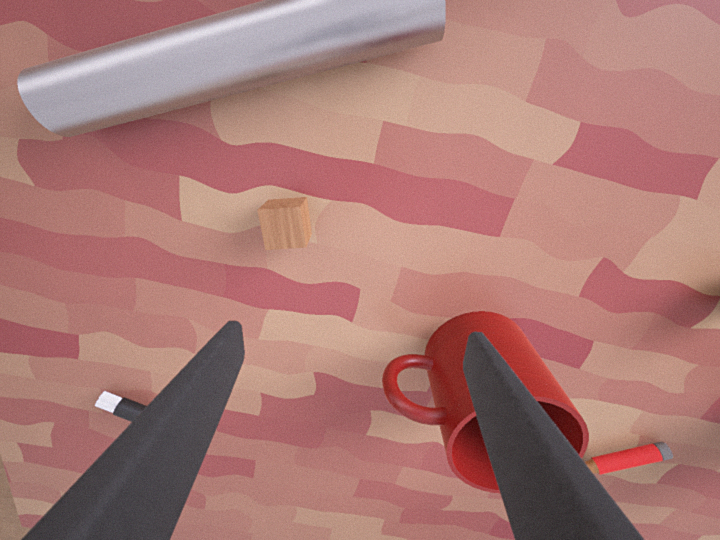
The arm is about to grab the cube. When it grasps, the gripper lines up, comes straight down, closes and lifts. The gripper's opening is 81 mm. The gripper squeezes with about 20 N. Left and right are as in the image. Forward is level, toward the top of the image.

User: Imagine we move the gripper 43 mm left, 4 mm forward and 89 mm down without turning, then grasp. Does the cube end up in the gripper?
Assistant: No

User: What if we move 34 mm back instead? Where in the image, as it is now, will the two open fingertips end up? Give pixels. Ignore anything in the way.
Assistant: [255, 409] and [455, 418]

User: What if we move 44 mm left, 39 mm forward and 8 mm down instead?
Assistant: [106, 230] and [343, 241]
